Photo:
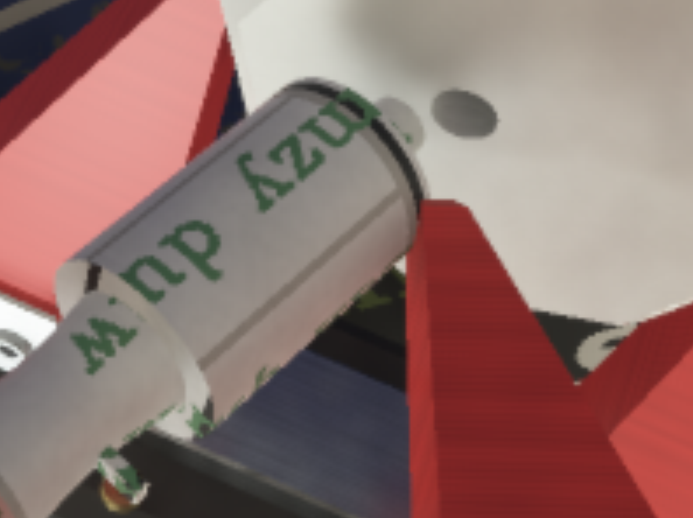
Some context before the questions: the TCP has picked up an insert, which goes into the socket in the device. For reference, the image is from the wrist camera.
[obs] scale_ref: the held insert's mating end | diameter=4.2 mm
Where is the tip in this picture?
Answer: (399, 123)
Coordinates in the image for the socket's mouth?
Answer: (463, 114)
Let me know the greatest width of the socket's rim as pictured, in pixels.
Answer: 70
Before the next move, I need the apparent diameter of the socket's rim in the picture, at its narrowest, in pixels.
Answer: 46
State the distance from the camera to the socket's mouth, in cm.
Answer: 10.3 cm
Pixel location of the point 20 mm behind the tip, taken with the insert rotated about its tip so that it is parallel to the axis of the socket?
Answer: (293, 373)
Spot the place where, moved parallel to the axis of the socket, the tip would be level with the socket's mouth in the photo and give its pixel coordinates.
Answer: (412, 94)
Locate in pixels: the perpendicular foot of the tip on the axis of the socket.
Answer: (452, 144)
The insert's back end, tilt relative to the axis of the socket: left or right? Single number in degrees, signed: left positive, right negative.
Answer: 21.6
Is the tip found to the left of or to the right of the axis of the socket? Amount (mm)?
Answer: 4 mm left
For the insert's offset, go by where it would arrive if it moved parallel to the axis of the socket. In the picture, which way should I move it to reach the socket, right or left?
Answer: right
